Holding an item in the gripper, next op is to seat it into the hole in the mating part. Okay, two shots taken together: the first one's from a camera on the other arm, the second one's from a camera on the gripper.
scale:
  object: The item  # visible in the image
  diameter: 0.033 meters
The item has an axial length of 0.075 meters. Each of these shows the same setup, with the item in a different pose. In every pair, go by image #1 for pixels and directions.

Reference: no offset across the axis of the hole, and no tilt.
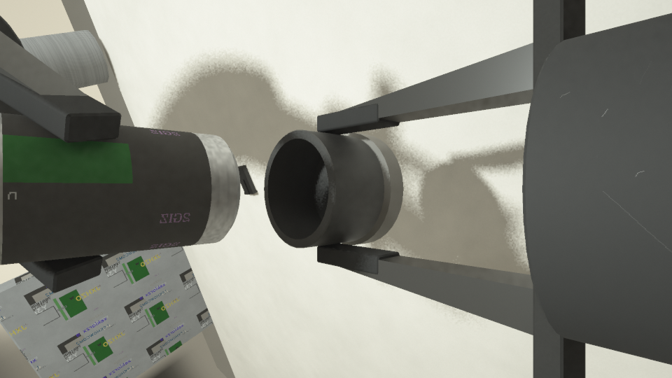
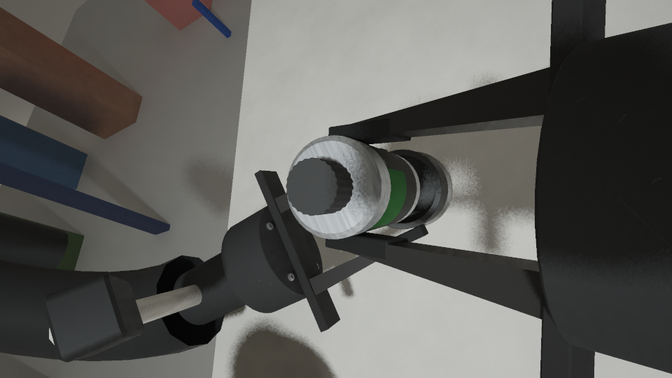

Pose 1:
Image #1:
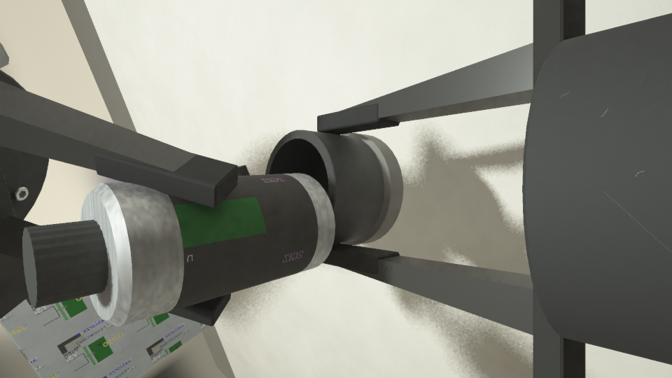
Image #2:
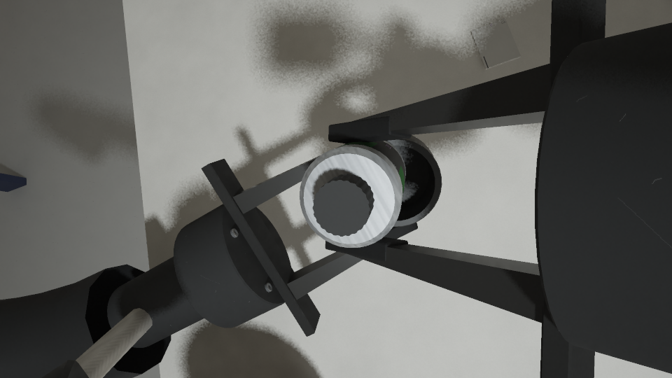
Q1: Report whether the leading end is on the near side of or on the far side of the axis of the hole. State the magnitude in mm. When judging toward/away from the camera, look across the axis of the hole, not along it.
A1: 7.0 mm to the near side
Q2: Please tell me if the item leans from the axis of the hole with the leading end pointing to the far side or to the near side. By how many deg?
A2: 3 deg to the far side
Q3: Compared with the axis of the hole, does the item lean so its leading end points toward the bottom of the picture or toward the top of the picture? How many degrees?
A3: 4 deg up
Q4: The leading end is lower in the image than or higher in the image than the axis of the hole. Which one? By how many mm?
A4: 11.3 mm lower
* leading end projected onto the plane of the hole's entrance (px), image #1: (308, 220)
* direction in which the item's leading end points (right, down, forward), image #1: [0.69, -0.07, 0.72]

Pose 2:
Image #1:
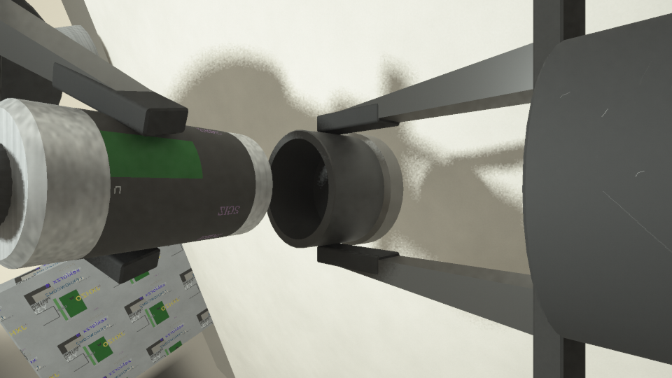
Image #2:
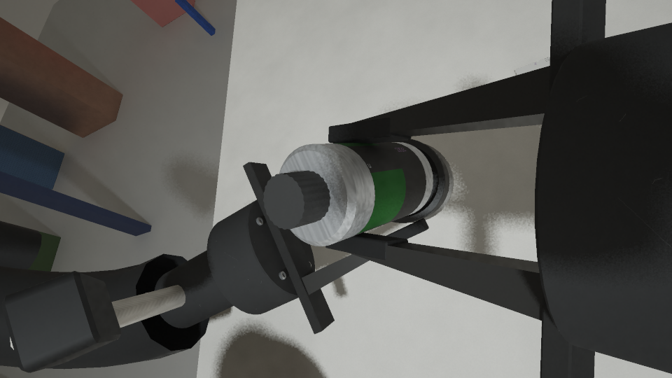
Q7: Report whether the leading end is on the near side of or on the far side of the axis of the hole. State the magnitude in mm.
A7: 3.2 mm to the far side
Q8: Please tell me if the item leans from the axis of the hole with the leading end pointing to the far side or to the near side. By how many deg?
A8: 16 deg to the far side
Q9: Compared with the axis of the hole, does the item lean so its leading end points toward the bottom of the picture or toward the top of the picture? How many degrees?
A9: 0 deg
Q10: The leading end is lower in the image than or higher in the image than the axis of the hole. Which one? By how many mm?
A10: 1.5 mm higher
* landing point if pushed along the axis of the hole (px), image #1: (290, 184)
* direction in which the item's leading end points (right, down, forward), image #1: [0.51, -0.01, 0.86]

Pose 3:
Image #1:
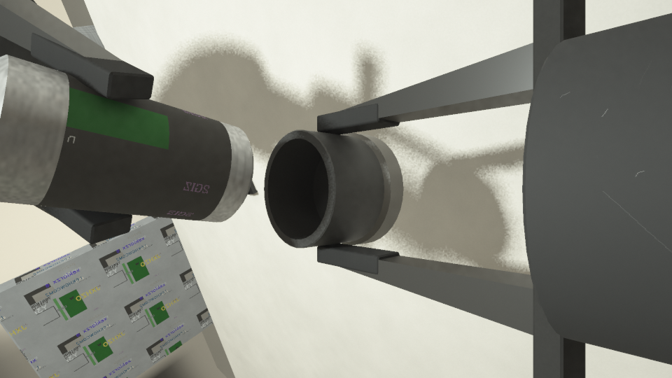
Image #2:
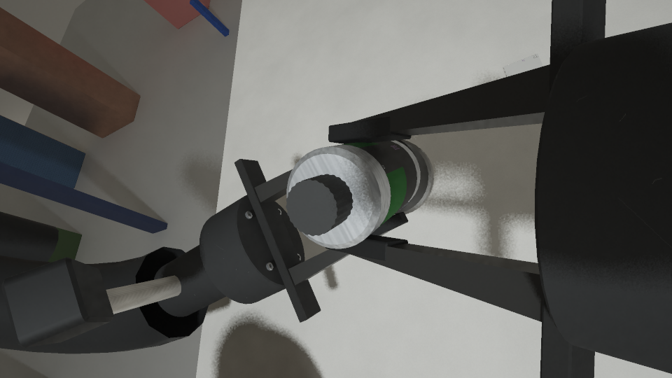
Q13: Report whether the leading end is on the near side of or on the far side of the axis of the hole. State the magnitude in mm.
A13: 8.9 mm to the far side
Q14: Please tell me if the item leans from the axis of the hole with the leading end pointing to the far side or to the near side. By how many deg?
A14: 5 deg to the far side
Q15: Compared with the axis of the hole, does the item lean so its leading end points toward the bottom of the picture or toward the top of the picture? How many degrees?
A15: 9 deg down
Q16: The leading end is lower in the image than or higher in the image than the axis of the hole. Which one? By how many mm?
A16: 4.7 mm higher
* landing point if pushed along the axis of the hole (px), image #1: (281, 176)
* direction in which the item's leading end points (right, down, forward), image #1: [0.67, 0.15, 0.73]
